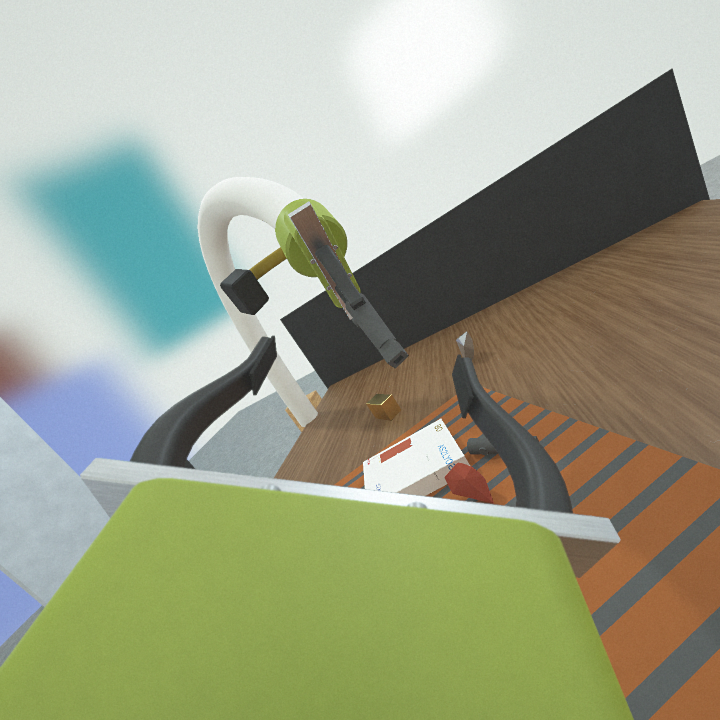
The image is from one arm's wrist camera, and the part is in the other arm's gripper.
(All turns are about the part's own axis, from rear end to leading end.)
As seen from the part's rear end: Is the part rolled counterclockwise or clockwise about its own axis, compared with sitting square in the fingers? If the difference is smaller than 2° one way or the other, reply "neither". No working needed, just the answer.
Clockwise
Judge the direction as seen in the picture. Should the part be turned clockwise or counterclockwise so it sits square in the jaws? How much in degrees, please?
Clockwise, 18°
